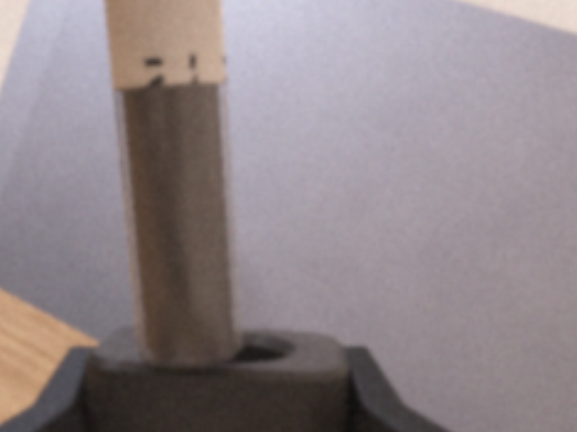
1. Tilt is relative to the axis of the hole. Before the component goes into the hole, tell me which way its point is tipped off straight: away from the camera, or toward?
Away
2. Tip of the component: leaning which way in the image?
Right
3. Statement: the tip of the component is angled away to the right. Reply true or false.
true
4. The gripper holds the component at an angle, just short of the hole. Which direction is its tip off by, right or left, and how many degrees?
Right, 5 degrees
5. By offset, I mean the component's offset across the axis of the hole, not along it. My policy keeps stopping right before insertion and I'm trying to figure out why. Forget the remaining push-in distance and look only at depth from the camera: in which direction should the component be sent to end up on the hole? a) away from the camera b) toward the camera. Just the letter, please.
a
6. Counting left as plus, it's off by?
7.1 mm
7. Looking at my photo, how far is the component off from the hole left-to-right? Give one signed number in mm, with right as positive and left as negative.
-7.1 mm
